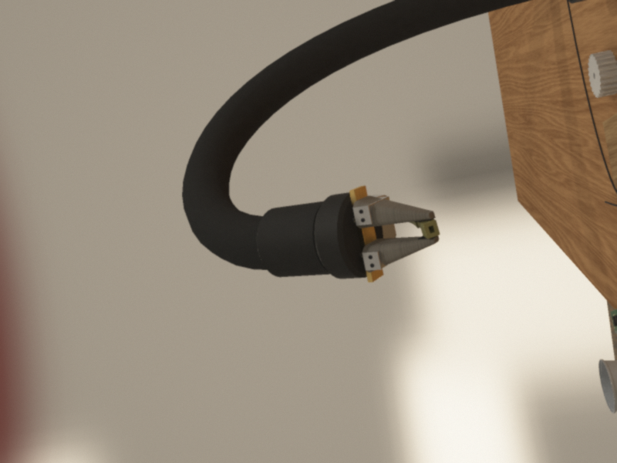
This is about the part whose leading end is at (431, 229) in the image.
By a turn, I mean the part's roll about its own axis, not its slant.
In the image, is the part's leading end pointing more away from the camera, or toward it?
toward

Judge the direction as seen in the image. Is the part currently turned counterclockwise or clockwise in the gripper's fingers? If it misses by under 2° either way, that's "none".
counterclockwise
